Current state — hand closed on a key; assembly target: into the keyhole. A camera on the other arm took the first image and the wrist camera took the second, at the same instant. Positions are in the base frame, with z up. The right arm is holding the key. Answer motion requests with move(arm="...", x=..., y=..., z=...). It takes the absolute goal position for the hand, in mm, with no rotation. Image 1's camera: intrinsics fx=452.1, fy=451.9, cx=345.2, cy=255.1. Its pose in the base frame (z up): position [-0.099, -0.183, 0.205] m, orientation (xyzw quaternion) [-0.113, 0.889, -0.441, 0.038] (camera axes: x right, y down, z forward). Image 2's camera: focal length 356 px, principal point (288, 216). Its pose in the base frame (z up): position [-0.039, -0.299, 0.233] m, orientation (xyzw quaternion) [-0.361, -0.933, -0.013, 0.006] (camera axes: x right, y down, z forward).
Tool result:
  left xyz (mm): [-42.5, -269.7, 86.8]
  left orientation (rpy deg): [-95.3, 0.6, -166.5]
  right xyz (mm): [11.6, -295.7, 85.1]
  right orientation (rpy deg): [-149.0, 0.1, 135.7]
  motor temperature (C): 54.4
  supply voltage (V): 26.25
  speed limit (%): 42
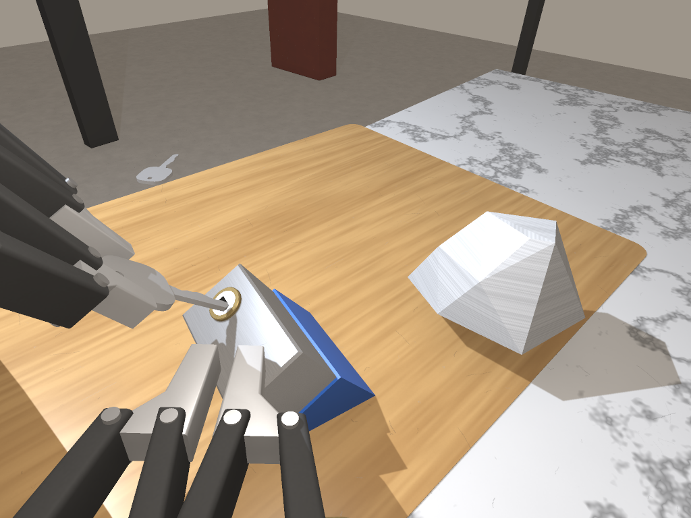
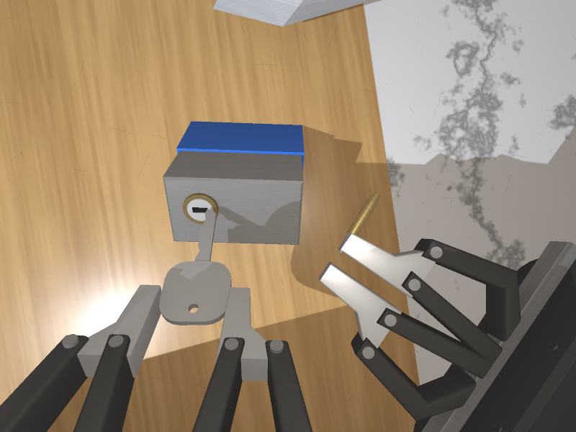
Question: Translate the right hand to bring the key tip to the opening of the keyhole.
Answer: move(arm="right", x=15.3, y=-299.5, z=82.8)
